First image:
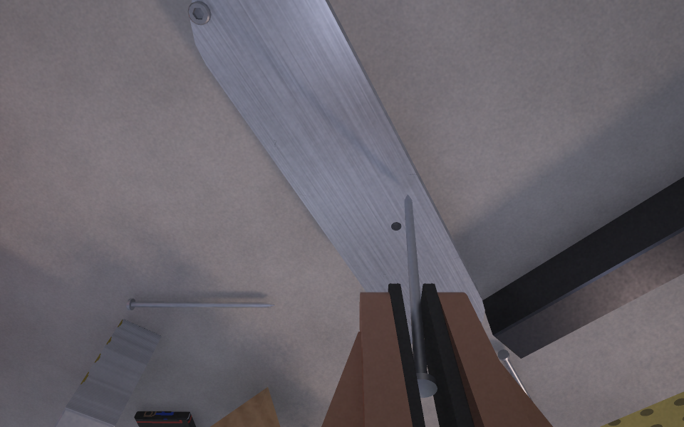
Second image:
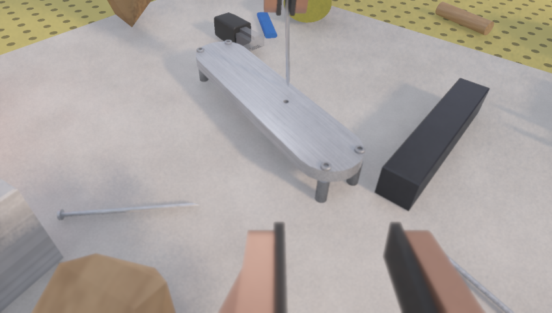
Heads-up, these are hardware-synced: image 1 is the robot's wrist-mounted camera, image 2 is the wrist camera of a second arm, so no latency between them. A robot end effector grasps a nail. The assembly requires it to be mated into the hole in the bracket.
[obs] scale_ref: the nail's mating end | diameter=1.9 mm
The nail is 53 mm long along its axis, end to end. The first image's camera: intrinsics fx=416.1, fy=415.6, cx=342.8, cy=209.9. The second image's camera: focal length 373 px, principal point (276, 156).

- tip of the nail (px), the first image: (407, 195)
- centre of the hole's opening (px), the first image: (396, 226)
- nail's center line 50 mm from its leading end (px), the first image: (420, 371)
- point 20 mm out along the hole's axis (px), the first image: (402, 277)
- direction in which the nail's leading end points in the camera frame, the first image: [0.09, -0.54, 0.84]
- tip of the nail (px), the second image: (288, 86)
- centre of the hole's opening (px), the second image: (285, 101)
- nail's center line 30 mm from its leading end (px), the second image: (287, 26)
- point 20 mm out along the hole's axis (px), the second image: (287, 62)
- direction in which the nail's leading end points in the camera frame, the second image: [0.03, 0.72, 0.70]
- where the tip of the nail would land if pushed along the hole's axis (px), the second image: (287, 89)
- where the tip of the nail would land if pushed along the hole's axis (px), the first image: (407, 192)
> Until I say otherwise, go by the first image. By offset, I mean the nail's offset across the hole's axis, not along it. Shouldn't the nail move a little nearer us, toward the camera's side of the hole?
No
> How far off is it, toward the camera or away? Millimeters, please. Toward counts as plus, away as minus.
+9.7 mm
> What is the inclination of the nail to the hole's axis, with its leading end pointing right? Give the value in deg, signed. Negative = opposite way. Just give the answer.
3
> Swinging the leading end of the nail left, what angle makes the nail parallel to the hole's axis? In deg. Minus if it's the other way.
3
